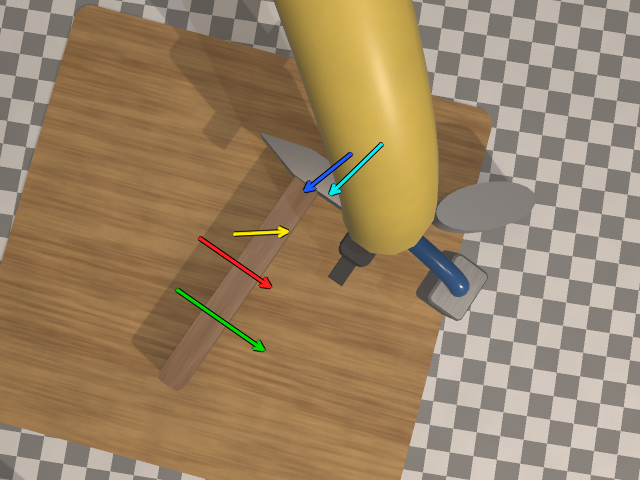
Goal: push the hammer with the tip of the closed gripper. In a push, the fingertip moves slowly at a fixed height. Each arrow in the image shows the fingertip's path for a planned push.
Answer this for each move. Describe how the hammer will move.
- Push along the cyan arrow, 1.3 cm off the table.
It slides, and turns clockwise by about 15° (seen from above).
